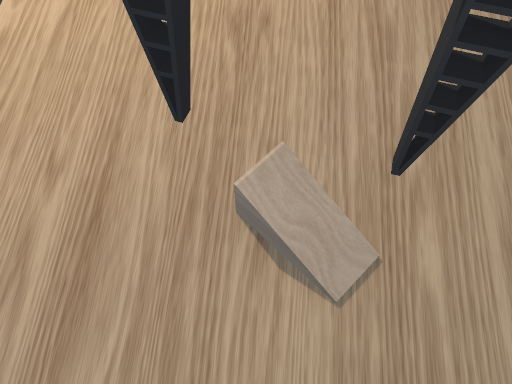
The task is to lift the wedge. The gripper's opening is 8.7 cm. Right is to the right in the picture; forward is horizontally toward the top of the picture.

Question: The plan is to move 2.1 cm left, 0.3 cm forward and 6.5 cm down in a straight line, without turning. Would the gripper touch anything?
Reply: No.
